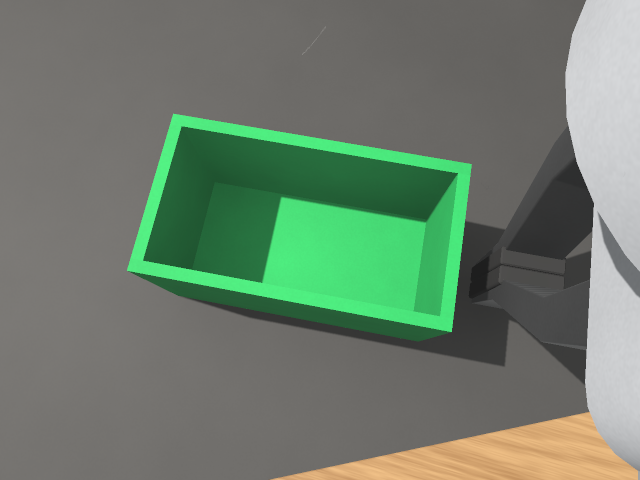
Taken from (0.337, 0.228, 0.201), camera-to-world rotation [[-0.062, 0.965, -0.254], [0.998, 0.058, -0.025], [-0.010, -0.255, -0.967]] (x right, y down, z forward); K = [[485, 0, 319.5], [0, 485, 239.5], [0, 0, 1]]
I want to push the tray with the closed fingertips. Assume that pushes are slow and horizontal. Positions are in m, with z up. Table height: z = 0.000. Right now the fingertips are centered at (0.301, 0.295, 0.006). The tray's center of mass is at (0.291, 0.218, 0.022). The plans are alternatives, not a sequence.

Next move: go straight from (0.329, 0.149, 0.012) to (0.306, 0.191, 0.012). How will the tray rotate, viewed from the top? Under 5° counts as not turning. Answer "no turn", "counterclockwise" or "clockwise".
clockwise

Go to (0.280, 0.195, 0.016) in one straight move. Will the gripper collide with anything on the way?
Yes.

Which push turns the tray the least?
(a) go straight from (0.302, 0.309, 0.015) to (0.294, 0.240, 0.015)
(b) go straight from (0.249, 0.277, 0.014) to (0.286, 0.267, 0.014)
(a)

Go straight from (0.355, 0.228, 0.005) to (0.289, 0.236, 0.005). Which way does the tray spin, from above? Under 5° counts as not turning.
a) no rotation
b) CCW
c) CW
b

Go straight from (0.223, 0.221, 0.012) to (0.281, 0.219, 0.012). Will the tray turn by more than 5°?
No

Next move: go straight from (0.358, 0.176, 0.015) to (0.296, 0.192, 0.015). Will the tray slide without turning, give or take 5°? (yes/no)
no

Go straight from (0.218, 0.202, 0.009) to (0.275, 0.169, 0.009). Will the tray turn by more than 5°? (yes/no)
yes

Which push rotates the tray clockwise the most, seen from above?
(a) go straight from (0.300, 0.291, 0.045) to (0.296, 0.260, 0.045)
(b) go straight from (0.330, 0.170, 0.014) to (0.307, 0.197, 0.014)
(b)
